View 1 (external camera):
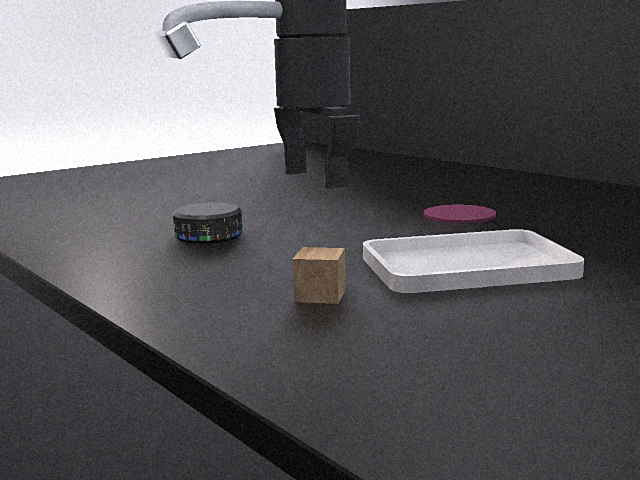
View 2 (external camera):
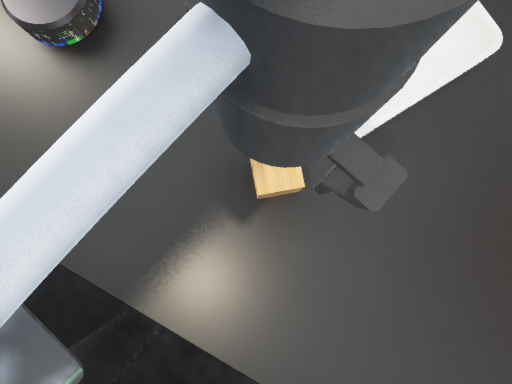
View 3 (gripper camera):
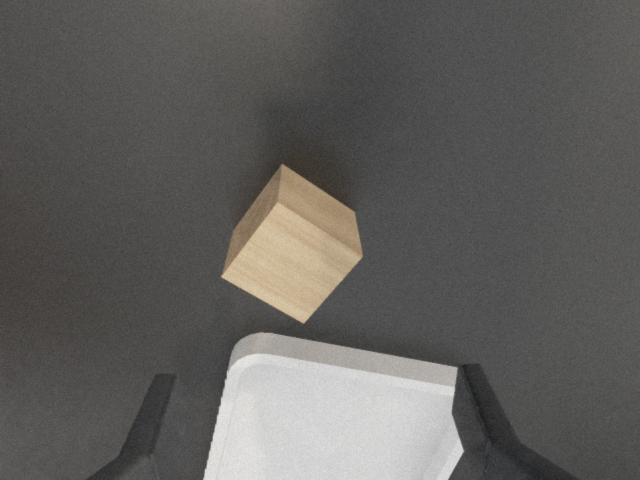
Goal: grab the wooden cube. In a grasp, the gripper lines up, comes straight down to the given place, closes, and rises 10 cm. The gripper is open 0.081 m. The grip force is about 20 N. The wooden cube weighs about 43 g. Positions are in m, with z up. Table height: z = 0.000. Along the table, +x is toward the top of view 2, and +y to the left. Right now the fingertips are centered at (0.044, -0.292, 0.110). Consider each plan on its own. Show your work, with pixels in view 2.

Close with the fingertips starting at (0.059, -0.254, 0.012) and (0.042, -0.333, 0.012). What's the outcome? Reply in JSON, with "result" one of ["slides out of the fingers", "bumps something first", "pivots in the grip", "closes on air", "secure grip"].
Open fingertips: (230, 148) and (311, 166)
Their height above the table: 0.012 m
Way in: clear.
The fingers overlap it by 0.029 m from their tips.
Width at the pads: 0.047 m
Once gripped, the pads press on it about 10° from head-on.
Weight: about 43 g
Center of mass: (275, 171), 0.014 m horizontally from the middle of where it's gripped
The pads can hold that.
Answer: {"result": "secure grip"}

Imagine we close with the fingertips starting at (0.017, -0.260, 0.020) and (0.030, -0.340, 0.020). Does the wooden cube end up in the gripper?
Open fingertips: (235, 190) and (320, 177)
Their height above the table: 0.020 m
Way in: clear.
The fingers overlap it by 0.022 m from their tips.
Width at the pads: 0.041 m
Once gripped, the pads press on it head-on.
Weight: about 43 g
Center of mass: (275, 171), 0.015 m horizontally from the middle of where it's gripped
The pads can hold that.
Answer: Yes
